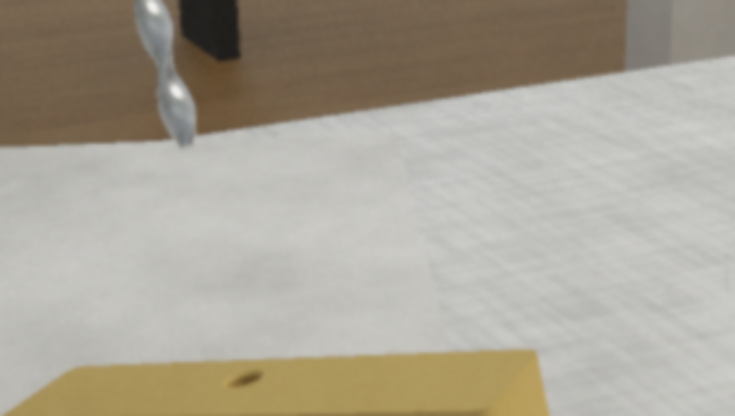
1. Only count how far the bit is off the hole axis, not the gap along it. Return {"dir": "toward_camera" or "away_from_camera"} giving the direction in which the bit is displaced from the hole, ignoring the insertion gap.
{"dir": "away_from_camera"}

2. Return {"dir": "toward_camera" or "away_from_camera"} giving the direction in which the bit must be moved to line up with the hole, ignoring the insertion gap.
{"dir": "toward_camera"}

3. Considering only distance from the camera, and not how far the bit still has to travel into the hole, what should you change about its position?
Move it closer to the camera

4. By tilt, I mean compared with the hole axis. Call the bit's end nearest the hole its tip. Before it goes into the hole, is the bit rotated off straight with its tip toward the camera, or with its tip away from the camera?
It's rotated with its tip toward the camera.
